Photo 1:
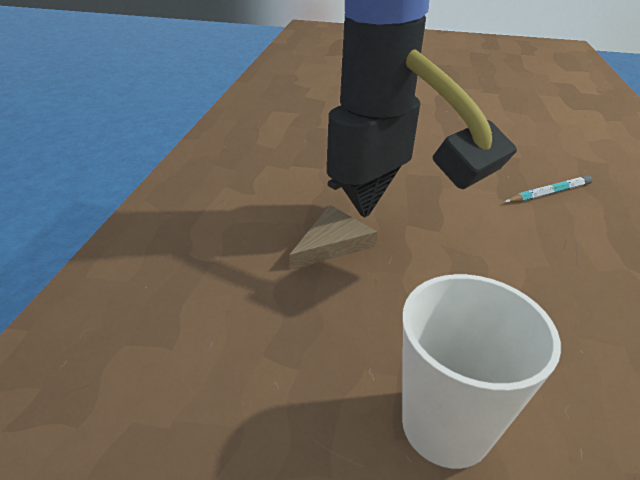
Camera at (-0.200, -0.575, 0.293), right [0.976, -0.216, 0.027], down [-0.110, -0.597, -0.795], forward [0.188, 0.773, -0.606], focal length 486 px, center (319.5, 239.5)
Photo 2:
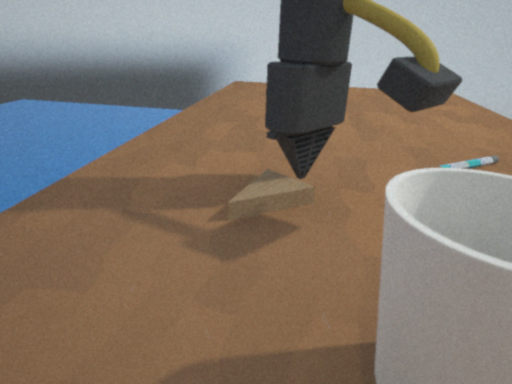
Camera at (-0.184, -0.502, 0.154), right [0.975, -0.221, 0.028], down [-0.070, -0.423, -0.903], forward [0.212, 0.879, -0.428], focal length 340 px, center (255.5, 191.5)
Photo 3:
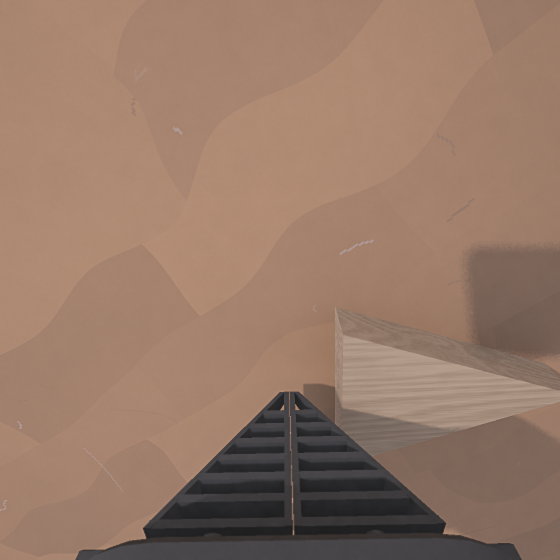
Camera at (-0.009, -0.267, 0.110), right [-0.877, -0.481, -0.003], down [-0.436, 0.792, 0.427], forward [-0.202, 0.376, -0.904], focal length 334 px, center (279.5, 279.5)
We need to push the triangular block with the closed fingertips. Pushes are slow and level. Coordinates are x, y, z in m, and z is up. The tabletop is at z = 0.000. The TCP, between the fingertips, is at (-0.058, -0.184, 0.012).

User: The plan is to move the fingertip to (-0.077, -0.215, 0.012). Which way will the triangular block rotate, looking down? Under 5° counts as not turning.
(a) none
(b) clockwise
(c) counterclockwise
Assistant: b
